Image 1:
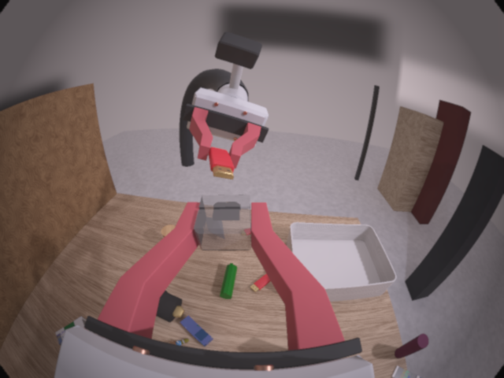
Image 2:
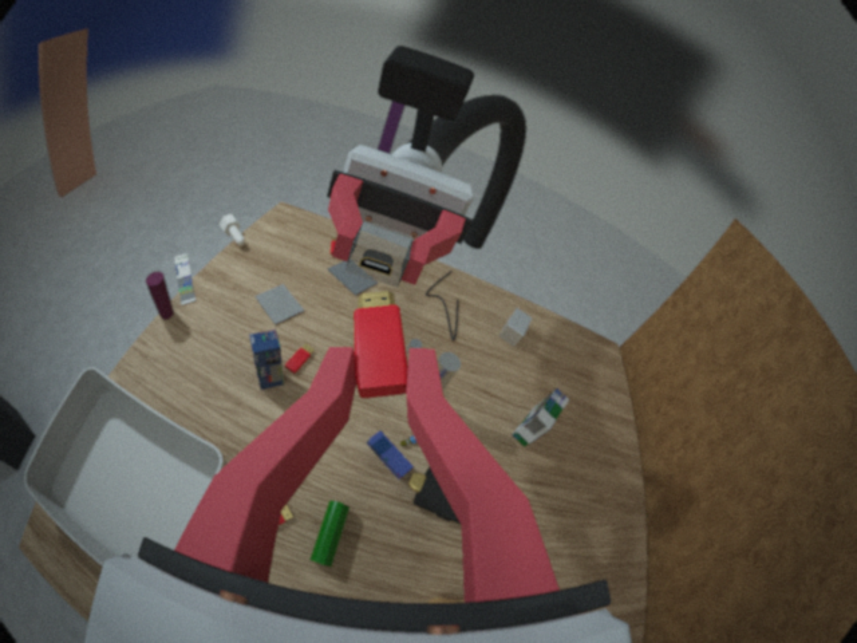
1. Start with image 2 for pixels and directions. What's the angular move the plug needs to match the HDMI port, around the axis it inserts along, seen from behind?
20 degrees clockwise
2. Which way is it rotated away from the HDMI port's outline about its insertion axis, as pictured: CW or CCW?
CCW
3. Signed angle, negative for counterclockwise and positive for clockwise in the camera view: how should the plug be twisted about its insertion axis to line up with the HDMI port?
20°
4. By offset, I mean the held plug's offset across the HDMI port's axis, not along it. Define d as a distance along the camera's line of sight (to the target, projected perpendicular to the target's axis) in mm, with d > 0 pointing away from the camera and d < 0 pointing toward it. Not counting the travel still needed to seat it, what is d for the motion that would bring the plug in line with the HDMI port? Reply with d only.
4
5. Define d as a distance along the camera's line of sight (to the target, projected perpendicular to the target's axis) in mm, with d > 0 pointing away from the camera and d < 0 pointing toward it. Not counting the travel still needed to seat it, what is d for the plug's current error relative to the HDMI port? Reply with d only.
-4
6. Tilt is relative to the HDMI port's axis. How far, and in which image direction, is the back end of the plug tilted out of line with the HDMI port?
13° to the right
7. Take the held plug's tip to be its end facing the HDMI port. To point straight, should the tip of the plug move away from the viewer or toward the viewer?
away
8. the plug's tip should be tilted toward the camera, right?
no
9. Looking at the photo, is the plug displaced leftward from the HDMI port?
No
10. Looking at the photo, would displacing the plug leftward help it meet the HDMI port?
Yes
